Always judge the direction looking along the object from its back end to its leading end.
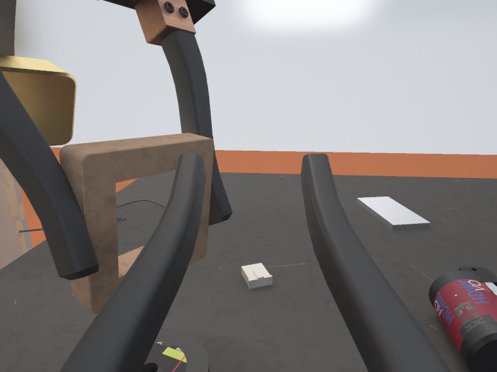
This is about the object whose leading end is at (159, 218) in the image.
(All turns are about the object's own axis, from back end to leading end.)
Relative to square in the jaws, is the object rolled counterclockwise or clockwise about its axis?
Clockwise
